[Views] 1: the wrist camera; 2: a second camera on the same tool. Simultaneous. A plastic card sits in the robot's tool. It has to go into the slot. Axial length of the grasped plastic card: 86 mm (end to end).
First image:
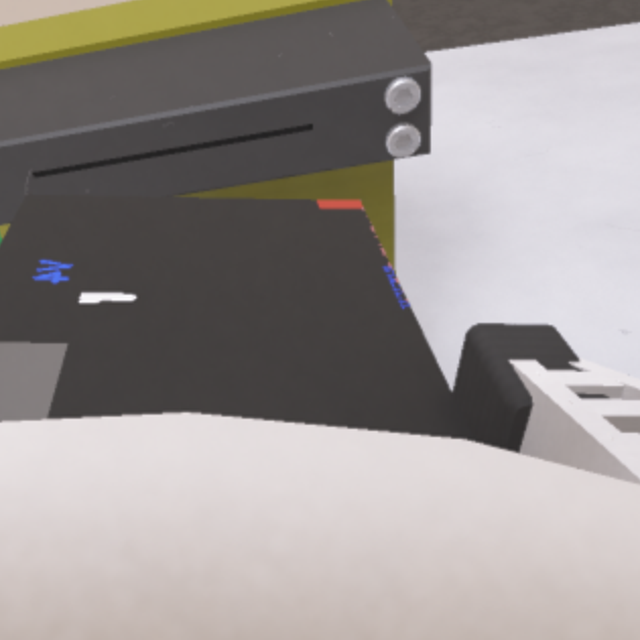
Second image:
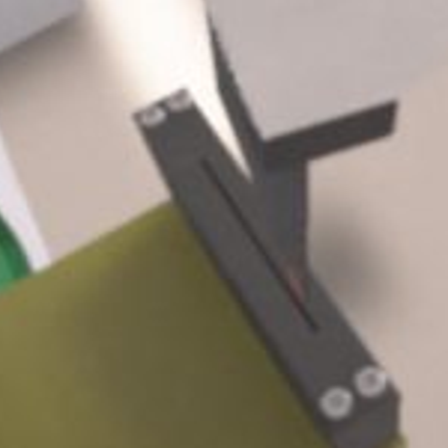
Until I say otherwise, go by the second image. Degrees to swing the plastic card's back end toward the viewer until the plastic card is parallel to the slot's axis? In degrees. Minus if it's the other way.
1
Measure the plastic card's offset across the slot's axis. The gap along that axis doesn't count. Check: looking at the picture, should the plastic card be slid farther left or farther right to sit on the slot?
Farther left
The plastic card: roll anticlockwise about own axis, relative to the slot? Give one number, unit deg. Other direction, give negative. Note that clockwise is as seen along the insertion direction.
-11
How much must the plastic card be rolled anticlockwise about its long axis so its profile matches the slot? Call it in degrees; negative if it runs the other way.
11
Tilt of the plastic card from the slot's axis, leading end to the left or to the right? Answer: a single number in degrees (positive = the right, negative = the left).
-6
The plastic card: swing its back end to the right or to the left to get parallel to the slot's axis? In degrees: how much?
Left, 6°
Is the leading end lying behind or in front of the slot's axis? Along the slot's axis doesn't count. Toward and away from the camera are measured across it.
In front
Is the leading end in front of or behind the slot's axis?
In front
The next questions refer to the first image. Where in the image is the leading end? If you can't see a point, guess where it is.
(192, 199)
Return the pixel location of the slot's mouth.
(170, 151)
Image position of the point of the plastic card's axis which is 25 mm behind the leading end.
(191, 258)
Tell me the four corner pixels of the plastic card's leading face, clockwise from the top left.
(35, 194), (351, 199), (350, 205), (35, 199)
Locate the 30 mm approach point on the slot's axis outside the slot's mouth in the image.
(167, 223)
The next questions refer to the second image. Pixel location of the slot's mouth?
(255, 240)
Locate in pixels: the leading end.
(257, 189)
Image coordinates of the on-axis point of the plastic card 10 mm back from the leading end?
(255, 161)
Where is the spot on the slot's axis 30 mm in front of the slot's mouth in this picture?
(233, 176)
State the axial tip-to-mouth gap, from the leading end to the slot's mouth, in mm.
28.7 mm
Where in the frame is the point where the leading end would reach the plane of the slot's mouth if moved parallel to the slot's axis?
(275, 250)
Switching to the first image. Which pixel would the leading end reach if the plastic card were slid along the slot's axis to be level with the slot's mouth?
(191, 133)
